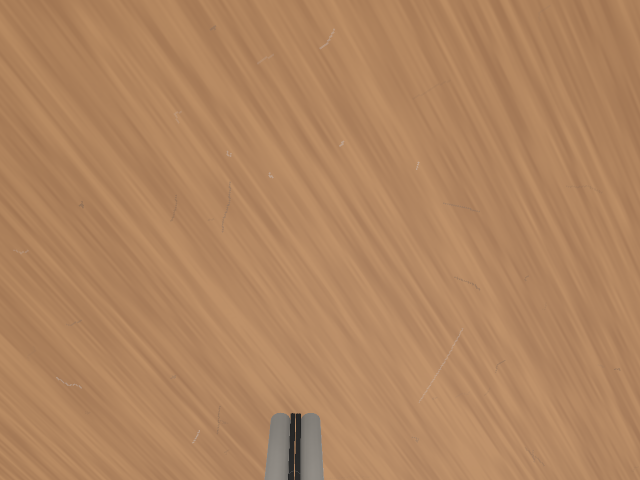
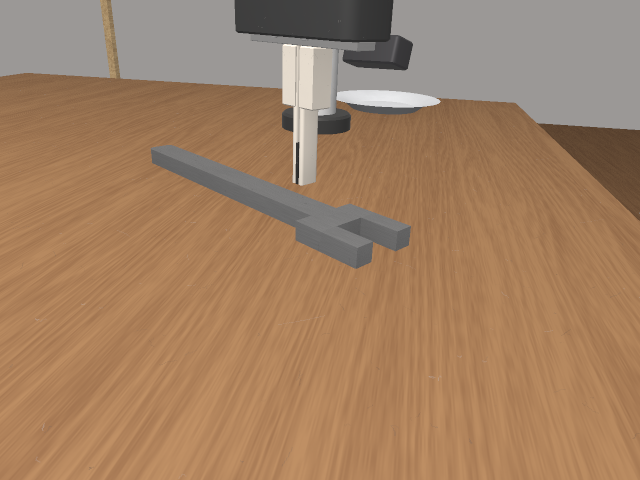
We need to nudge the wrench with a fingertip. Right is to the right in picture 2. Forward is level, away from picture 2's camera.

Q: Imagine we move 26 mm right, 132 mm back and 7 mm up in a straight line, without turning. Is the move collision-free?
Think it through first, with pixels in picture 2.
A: Path of the gripper's tip: (304, 182) to (341, 240)
Height above the table: 8 mm to 14 mm
After 49 mm, a finger hits the wrench at (310, 198).
Answer: No.
